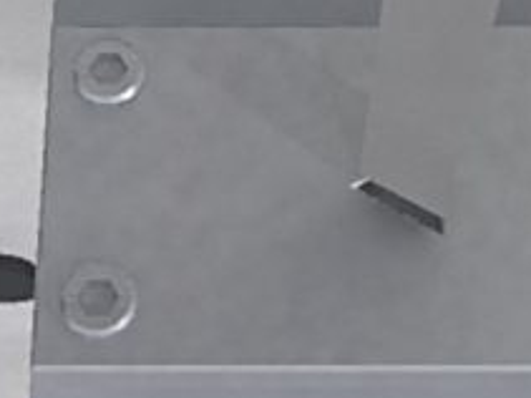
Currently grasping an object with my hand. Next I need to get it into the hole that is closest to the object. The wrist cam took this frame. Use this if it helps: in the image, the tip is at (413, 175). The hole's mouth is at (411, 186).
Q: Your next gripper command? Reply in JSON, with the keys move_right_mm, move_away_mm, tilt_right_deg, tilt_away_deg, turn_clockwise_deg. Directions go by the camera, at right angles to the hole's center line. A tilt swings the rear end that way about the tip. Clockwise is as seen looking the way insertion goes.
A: {"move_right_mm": 0.0, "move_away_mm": 0.0, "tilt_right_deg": 0, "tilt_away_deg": 0, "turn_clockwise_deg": 0}
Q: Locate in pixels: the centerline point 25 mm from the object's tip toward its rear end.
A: (441, 40)
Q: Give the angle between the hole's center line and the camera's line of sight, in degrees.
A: 23 degrees
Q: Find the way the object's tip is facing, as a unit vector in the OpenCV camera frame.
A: [0.00, 0.47, 0.88]
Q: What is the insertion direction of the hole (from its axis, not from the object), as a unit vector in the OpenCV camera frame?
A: [0.00, 0.47, 0.88]
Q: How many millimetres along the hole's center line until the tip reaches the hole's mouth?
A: 2.3 mm
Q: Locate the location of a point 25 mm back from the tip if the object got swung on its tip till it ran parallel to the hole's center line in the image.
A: (440, 39)
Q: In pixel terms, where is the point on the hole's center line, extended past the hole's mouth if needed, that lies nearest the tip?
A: (413, 175)
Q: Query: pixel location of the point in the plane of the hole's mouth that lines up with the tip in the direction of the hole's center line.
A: (411, 186)
